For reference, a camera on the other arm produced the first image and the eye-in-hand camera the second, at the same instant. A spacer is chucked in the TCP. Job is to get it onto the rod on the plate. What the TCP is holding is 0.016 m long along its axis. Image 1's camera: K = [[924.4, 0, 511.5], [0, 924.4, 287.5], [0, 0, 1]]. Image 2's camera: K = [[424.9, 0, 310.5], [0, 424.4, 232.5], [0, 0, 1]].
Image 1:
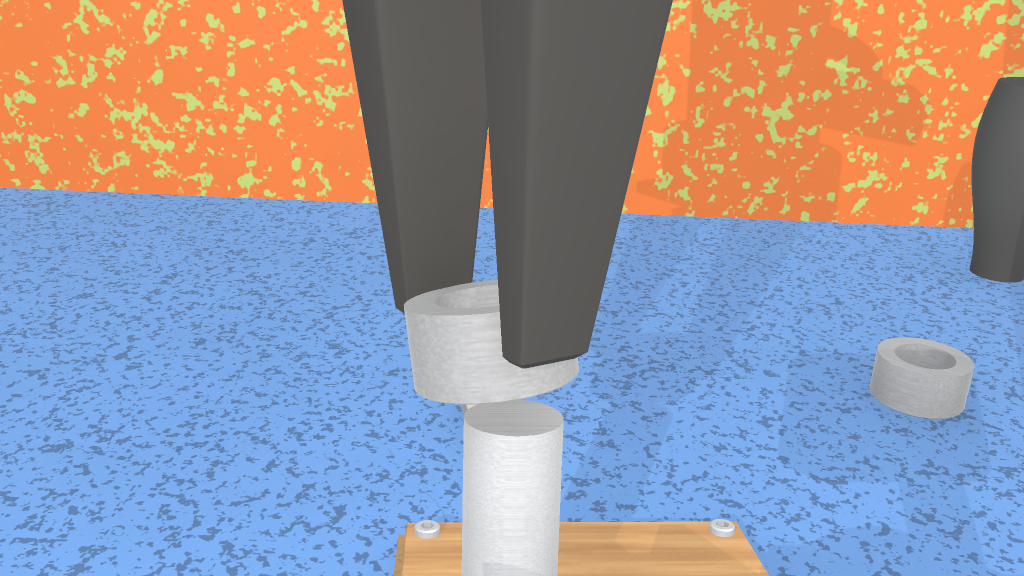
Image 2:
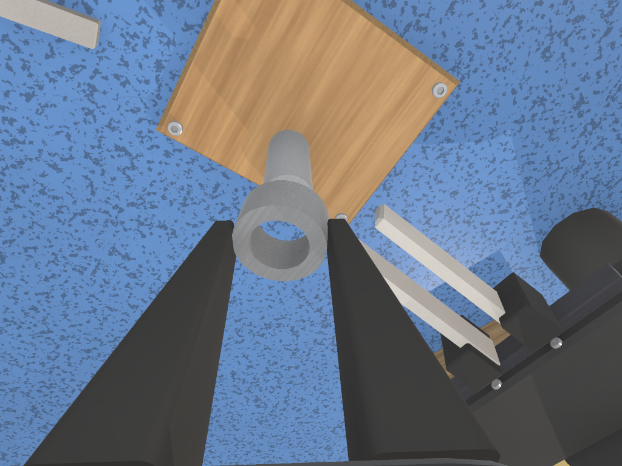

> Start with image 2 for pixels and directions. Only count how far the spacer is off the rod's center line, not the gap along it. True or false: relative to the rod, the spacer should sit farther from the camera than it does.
False
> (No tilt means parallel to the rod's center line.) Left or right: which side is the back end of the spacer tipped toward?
Left
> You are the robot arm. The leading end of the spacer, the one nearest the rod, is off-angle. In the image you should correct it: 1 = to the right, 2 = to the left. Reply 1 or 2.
2
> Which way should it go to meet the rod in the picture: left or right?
Right
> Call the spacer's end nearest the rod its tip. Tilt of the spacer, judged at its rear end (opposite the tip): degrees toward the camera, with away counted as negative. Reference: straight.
-5°
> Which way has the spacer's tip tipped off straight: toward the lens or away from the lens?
Toward the lens, by 5°.
